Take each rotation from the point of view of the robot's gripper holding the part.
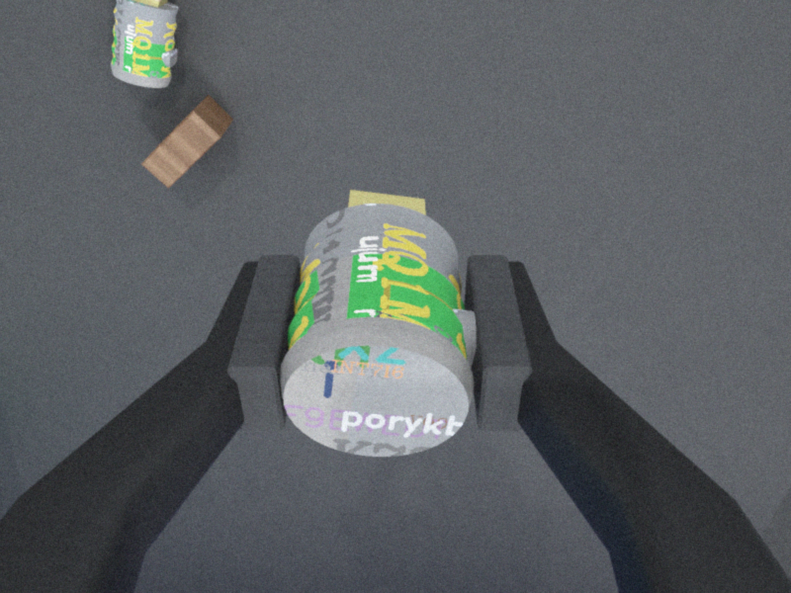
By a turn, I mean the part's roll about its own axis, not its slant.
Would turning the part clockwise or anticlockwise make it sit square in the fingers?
Anticlockwise
